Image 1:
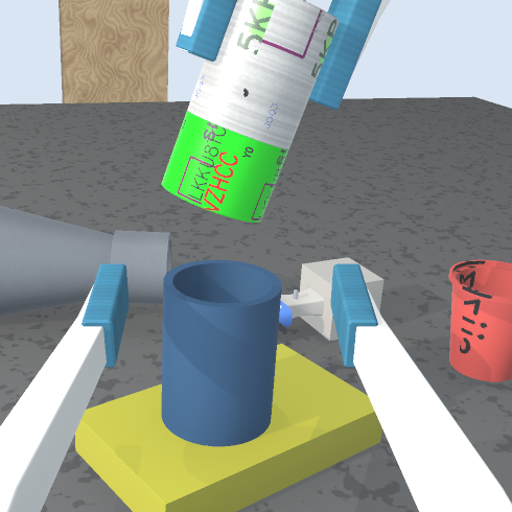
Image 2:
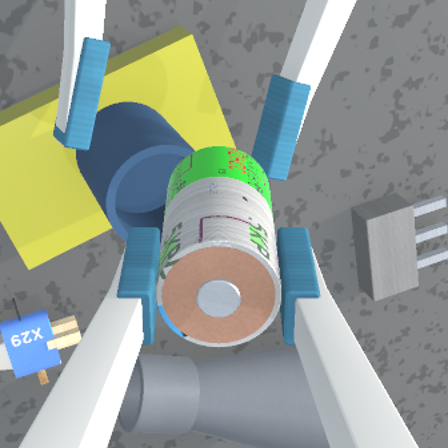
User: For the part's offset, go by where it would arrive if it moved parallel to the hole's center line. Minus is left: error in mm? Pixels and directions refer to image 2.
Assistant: 7.5 mm

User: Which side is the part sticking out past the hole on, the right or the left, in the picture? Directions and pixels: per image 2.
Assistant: right

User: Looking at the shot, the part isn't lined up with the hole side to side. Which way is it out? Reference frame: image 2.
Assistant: Right

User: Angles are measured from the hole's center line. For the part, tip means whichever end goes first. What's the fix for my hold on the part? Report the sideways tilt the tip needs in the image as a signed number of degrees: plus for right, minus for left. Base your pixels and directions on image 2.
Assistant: -19°

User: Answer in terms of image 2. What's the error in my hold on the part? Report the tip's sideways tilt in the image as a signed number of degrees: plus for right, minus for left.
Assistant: 19°

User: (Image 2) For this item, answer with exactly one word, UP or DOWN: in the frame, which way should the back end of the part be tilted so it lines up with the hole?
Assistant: UP

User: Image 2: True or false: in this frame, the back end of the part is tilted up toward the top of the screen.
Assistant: False

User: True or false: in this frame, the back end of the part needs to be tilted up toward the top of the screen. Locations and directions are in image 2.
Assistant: True

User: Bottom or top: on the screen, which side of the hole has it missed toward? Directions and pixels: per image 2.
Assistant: top

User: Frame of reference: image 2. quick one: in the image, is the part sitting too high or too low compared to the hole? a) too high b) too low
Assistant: a

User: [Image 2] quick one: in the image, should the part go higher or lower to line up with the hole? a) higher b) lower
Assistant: b
